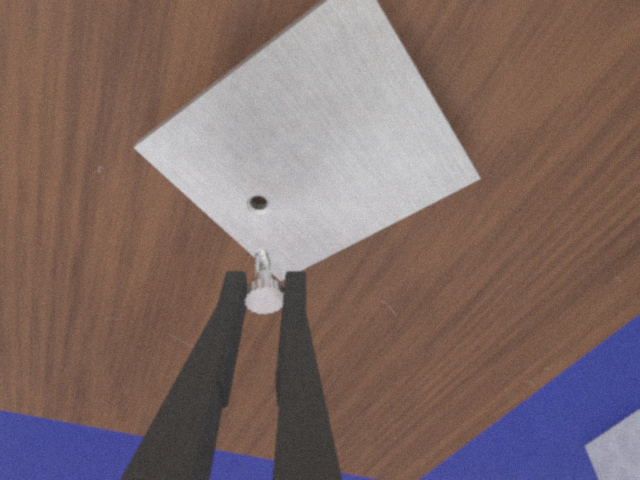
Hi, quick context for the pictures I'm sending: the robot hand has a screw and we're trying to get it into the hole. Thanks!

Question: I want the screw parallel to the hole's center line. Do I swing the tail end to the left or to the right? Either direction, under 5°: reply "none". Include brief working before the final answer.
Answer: Tip at (262, 253)
20 mm back along its center line: (265, 300)
If it were straight, that would be at (256, 300)
The difference has a component of 9.1 px to the right
At about 3.44 px/mm, that's 9.1 / 3.44 = 2.6 mm
Its tail end leans asin(2.6 / 20) = 7° that way, so its tip points to the left
Answer: left
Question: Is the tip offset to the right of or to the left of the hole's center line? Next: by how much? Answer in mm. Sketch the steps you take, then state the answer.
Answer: Tip at (262, 253), hole at (258, 205)
Gap along the axis ≈ 20.7 mm
Pushed straight in, it lands at (267, 213)
Its miss has a component of 10.3 px to the right
Scale that way ≈ 2.86 px/mm
Offset = 10.3 / 2.86 = 3.6 mm
Answer: 3.6 mm right
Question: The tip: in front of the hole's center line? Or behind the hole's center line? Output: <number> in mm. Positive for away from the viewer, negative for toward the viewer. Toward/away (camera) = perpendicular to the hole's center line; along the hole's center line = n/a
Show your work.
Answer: Tip at (262, 253), hole at (258, 205)
Gap along the axis ≈ 20.7 mm
Pushed straight in, it lands at (267, 213)
Its miss has a component of 7.3 px away from the viewer
Scale that way ≈ 2.23 px/mm
Offset = 7.3 / 2.23 = 3.3 mm
Answer: +3.3
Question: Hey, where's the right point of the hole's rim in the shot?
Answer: (267, 206)
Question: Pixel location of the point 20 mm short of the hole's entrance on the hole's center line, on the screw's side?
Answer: (252, 243)
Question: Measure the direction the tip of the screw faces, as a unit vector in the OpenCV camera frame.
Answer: [-0.13, -0.67, 0.73]
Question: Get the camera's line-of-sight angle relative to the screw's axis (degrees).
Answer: 44
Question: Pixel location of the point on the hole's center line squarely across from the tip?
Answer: (252, 244)
